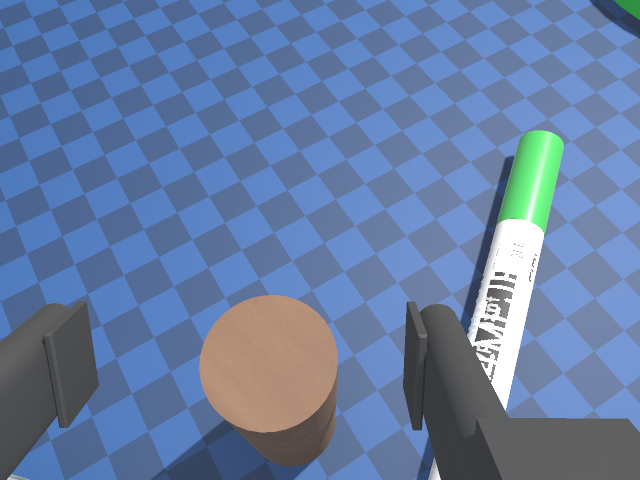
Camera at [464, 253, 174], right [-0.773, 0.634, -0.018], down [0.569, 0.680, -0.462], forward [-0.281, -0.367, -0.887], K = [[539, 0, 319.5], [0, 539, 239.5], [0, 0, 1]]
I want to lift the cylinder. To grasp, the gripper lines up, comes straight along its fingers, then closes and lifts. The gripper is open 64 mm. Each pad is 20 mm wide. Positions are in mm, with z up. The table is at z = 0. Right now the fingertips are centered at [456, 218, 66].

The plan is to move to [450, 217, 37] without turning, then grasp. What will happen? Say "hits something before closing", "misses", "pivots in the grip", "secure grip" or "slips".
secure grip

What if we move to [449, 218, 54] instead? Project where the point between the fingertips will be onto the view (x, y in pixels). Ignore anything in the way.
[282, 338]

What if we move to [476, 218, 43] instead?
[195, 424]

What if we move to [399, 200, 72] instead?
[398, 131]
